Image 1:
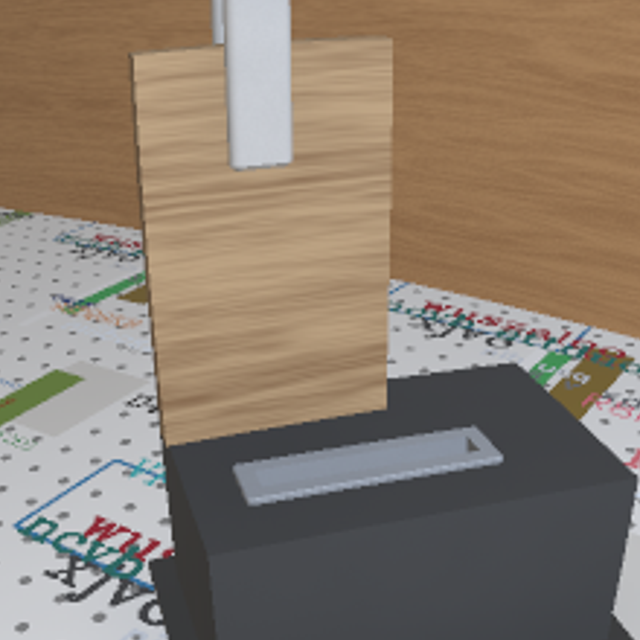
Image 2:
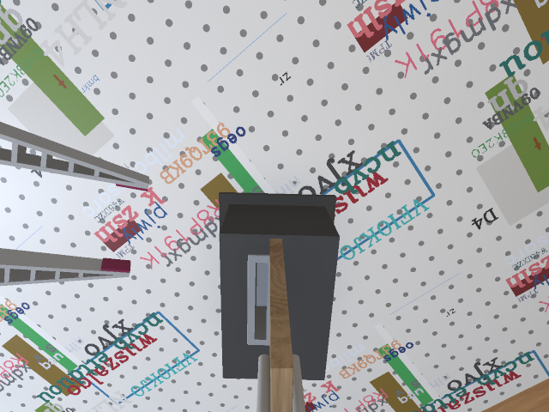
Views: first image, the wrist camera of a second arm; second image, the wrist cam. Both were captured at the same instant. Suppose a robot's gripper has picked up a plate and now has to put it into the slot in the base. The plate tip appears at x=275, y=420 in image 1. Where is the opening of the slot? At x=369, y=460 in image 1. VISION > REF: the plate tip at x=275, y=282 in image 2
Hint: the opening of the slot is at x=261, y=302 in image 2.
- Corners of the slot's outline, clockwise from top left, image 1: x=254, y=470, x=467, y=436, x=479, y=450, x=262, y=486
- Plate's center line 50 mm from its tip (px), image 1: x=268, y=223
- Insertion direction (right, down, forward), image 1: [0.00, 0.81, 0.58]
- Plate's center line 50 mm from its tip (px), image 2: x=277, y=344
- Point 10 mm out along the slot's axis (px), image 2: x=260, y=313
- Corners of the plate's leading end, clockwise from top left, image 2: x=269, y=238, x=281, y=238, x=280, y=322, x=269, y=322
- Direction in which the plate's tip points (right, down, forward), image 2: [0.00, -0.33, 0.94]
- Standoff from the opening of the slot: 11 mm
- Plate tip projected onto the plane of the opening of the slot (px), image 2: x=275, y=272
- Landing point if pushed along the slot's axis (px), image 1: x=276, y=458
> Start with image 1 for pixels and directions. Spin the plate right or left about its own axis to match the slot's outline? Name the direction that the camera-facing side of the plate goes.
Left
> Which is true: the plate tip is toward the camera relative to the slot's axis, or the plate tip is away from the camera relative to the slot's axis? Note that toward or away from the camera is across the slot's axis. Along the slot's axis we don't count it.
Away
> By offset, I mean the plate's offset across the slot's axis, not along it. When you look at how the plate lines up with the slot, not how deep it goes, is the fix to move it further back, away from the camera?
No
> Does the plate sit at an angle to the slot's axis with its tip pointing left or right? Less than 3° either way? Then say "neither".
neither
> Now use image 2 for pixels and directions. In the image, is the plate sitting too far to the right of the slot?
Yes
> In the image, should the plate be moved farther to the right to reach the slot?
No
